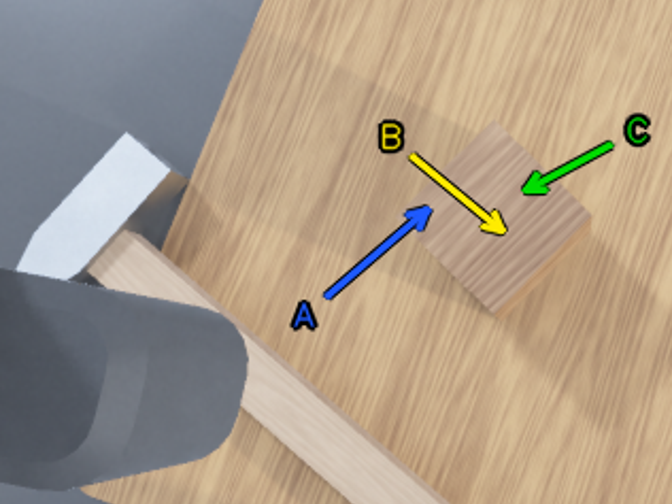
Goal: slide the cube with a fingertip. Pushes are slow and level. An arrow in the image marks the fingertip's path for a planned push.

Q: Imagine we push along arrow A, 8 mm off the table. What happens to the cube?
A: It slides, and turns clockwise by about 25° (seen from above).
